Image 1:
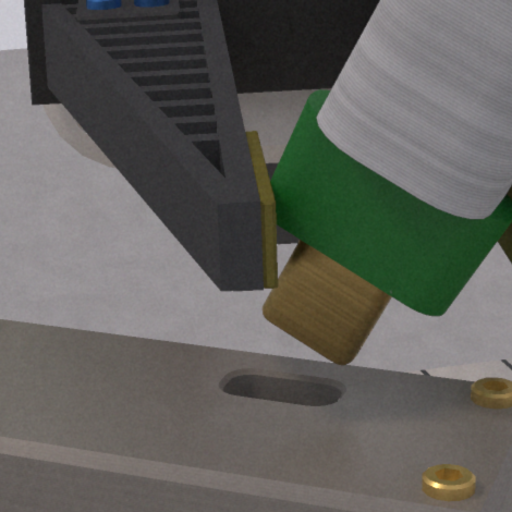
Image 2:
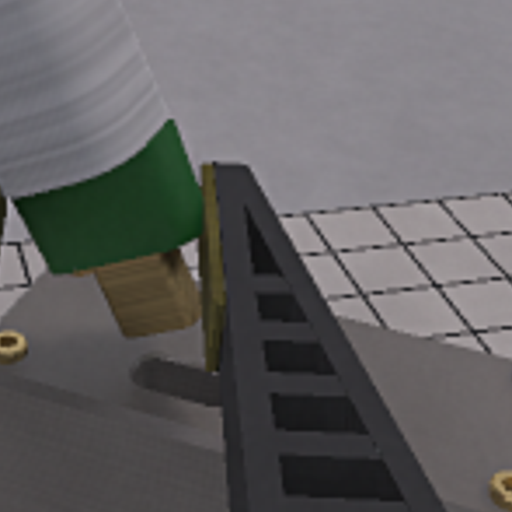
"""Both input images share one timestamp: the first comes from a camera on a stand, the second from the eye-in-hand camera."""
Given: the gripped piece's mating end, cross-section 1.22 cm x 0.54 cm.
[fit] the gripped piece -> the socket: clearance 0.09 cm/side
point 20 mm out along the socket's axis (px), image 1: (282, 227)
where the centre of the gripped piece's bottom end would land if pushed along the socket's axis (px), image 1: (307, 392)

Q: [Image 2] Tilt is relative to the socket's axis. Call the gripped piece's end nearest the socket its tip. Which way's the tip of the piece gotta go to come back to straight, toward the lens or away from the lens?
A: Away

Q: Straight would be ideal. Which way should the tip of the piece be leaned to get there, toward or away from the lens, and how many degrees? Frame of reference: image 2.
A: Away from the lens, 9°
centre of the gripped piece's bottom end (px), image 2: (164, 323)
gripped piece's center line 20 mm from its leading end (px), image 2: (104, 190)

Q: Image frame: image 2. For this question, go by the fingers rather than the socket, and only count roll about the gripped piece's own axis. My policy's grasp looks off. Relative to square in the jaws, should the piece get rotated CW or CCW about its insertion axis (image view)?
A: CCW

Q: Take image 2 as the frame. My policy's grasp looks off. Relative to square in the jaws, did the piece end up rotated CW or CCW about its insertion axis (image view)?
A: CW
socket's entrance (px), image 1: (282, 386)
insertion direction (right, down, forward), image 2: [-0.03, 0.94, 0.34]
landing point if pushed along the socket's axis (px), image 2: (162, 369)
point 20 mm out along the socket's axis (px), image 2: (190, 248)
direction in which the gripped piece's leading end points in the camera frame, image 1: [-0.40, 0.79, 0.47]

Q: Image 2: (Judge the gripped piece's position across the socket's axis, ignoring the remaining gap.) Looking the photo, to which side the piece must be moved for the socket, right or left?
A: Right

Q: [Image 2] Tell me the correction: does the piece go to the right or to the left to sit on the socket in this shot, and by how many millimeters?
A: To the right, 2.9 millimeters

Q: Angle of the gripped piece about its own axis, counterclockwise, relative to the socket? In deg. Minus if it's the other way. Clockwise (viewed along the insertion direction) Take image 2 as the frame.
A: -1

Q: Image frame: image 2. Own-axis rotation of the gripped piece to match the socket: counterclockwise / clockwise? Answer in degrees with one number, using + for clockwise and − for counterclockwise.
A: -1

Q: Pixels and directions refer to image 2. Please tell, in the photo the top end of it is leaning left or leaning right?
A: left
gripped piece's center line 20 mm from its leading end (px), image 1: (388, 195)

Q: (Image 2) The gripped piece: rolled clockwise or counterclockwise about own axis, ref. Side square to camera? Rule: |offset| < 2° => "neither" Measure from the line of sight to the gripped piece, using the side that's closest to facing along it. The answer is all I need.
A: clockwise
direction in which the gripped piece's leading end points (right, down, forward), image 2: [0.40, 0.90, 0.16]
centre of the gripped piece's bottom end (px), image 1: (307, 334)
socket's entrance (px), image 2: (183, 378)
